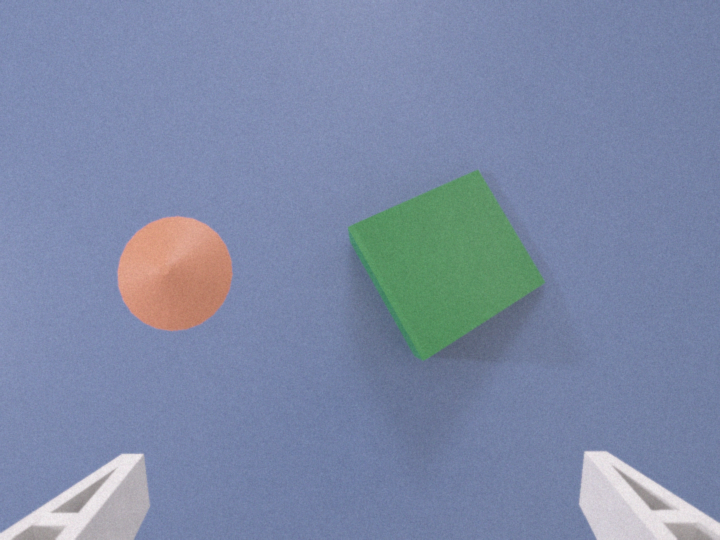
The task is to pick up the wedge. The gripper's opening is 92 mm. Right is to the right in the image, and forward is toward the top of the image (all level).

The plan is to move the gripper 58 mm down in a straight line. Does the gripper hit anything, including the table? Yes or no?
No
